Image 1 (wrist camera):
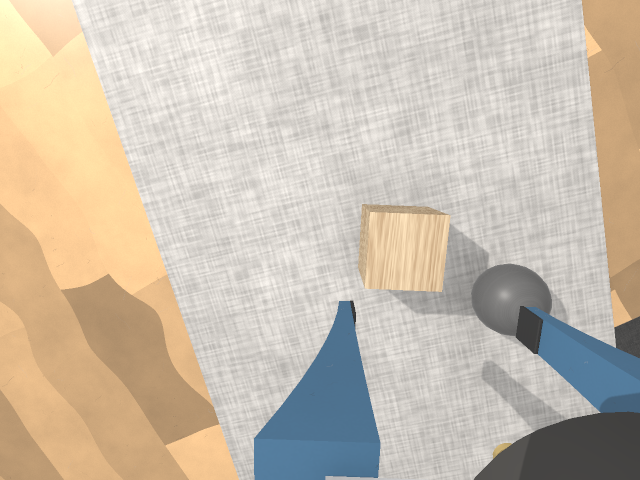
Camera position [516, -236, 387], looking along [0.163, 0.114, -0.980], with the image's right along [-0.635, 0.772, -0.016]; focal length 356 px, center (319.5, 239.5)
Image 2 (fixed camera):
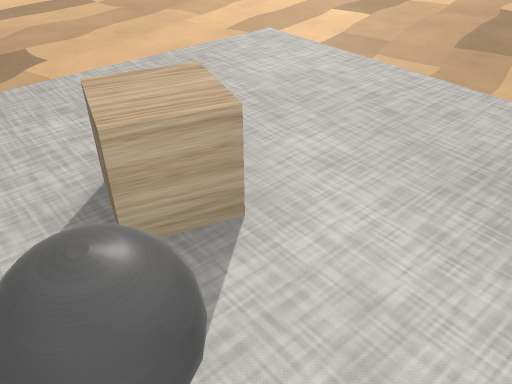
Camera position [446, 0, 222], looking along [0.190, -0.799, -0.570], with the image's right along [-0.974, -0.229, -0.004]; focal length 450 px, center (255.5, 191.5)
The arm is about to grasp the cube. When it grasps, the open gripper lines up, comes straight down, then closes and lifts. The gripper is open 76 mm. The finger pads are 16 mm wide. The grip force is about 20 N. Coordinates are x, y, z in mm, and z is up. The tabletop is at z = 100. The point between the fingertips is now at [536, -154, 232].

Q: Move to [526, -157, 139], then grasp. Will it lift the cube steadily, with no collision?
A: Yes
